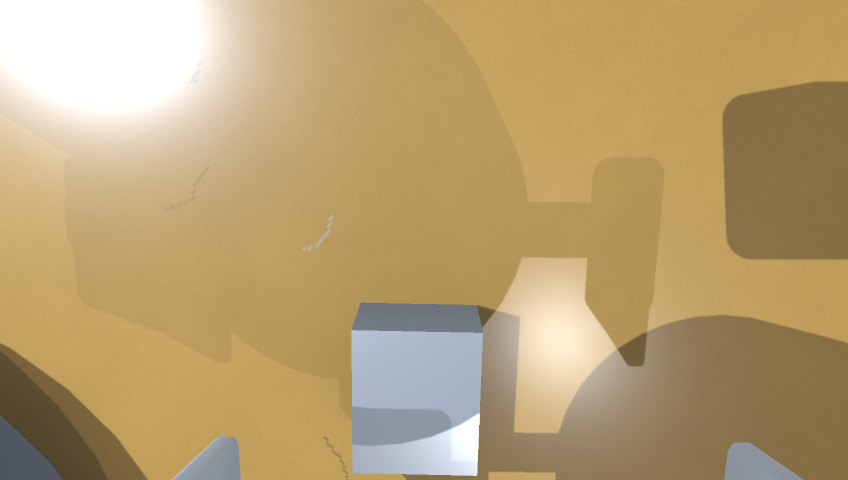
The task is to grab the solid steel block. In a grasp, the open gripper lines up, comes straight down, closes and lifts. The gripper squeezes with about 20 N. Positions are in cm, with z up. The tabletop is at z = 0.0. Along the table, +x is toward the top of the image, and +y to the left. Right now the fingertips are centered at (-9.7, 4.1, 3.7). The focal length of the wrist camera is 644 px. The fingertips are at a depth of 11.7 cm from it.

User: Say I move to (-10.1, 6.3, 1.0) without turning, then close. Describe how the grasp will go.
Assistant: It's held firmly, and lifts cleanly.
